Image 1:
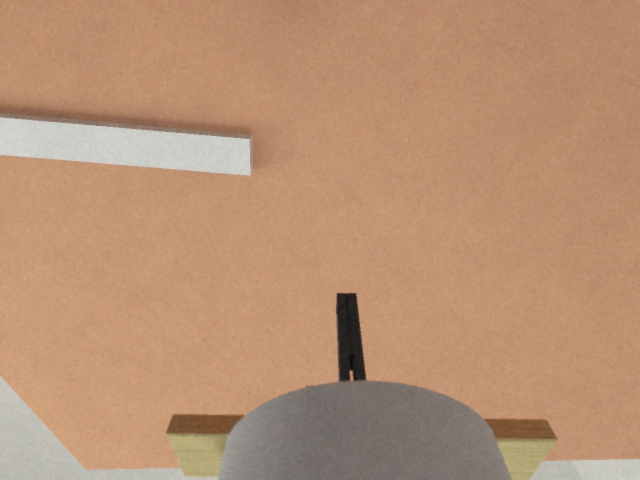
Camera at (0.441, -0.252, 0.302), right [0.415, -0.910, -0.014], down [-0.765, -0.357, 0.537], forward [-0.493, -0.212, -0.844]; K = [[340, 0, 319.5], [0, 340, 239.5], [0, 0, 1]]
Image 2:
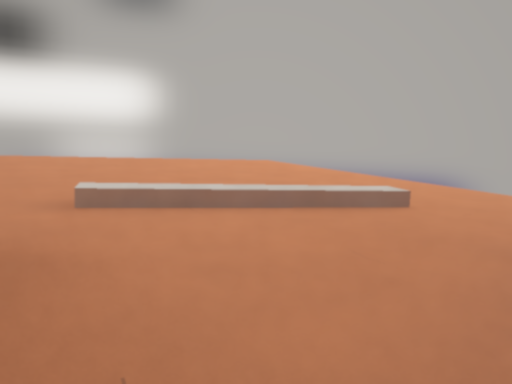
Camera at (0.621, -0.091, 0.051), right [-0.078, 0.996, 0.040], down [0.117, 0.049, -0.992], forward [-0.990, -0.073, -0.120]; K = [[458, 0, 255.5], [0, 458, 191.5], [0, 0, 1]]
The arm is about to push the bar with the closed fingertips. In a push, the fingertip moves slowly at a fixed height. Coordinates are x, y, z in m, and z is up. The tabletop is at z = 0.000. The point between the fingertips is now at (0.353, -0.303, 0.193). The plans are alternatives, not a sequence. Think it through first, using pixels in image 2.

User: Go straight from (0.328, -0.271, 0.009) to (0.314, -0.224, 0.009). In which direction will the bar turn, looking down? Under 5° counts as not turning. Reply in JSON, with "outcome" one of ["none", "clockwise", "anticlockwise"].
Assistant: Center of mass: (253, 195)
Path: (20, 189) to (97, 190)
The line of the push goes through the center of mass.
That leaves almost no lever to turn it.
Answer: {"outcome": "none"}

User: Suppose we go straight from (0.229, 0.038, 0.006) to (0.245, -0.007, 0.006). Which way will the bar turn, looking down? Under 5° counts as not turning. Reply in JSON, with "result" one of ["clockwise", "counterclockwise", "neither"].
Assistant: Center of mass: (253, 195)
Path: (443, 198) to (393, 197)
Looking along the push, its line passes 0.003 m left of the center of mass.
That leaves almost no lever to turn it.
Answer: {"result": "neither"}

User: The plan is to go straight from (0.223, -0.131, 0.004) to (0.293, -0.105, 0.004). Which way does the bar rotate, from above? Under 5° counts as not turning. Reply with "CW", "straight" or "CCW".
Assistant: Center of mass: (253, 195)
Path: (244, 189) to (268, 201)
Looking along the push, its line passes 0.008 m left of the center of mass.
Pushing on the left turns it clockwise.
Answer: CW

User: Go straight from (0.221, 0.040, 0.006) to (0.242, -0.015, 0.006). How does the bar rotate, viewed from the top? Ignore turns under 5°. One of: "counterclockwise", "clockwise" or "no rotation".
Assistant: Center of mass: (253, 195)
Path: (442, 196) to (382, 196)
Looking along the push, its line passes 0.001 m right of the center of mass.
That leaves almost no lever to turn it.
Answer: no rotation
